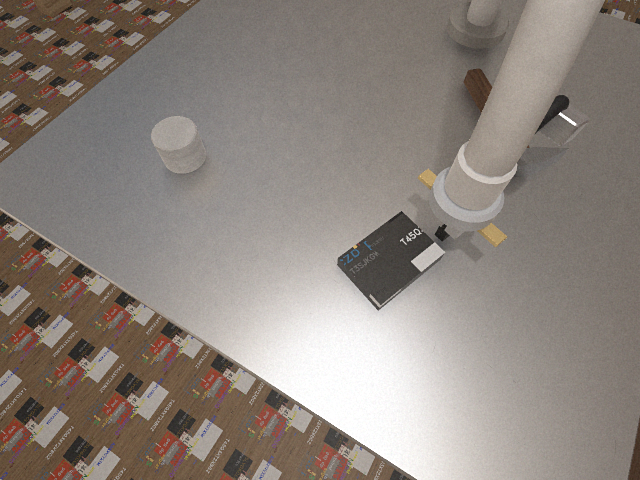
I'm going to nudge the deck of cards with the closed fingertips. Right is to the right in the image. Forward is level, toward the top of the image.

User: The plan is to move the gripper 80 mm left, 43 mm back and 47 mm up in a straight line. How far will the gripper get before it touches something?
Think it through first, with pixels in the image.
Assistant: Path of the gripper's tip: [444, 233] to [381, 249]
Height above the table: 8 mm to 55 mm
After 15 mm, a finger hits the deck of cards at [431, 239].
Answer: About 15 mm
